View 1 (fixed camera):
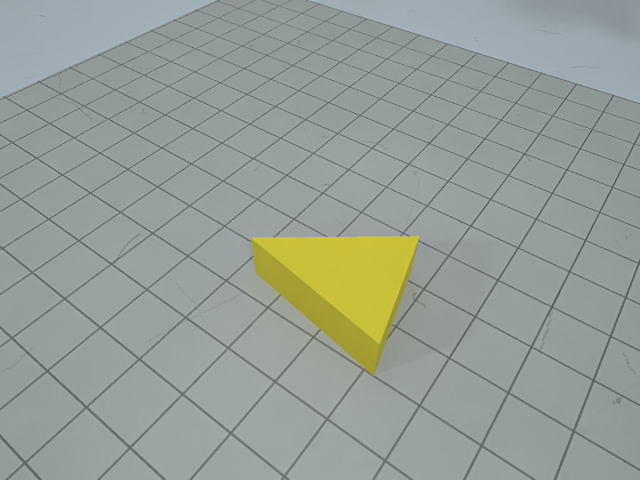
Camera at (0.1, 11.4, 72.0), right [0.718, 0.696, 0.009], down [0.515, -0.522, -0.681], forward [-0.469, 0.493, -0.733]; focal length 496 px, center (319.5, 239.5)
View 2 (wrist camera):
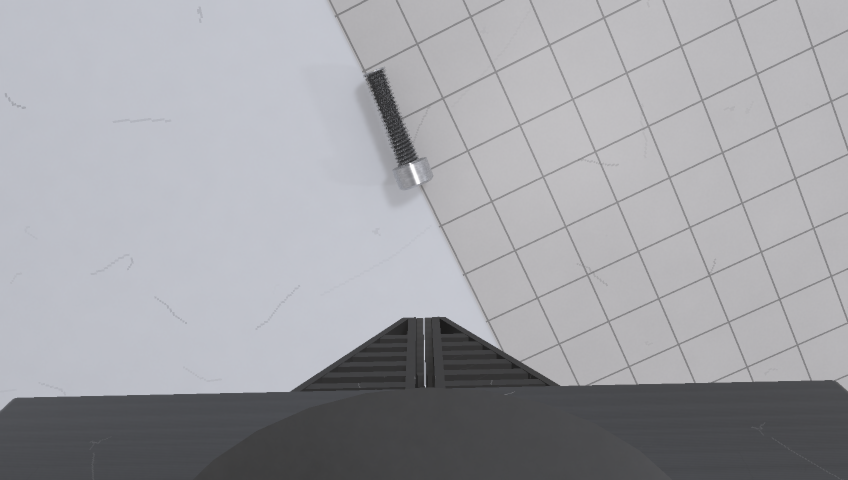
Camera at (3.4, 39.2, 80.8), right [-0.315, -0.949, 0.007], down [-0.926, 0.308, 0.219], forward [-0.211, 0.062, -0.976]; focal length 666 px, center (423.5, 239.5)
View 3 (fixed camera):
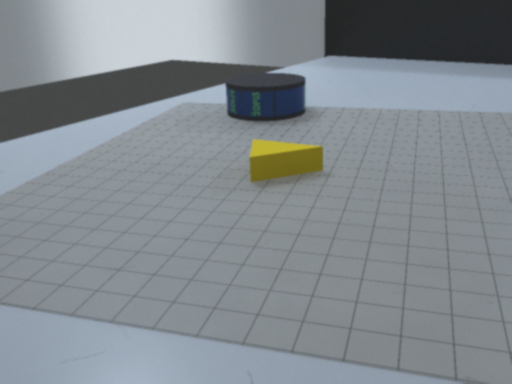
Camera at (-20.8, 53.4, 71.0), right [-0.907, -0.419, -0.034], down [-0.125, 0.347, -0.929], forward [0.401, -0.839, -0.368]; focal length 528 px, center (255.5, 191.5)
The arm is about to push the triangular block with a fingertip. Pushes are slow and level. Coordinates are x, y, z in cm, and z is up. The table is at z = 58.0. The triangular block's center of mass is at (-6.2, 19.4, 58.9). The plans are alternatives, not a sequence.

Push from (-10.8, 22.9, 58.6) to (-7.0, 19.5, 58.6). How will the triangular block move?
It slides, and turns counterclockwise by about 25° (seen from above).

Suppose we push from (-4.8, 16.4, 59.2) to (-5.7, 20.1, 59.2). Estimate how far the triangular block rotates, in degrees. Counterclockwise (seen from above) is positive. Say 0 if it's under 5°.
53

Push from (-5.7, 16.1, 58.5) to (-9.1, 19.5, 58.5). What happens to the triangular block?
It slides, and turns clockwise by about 40° (seen from above).
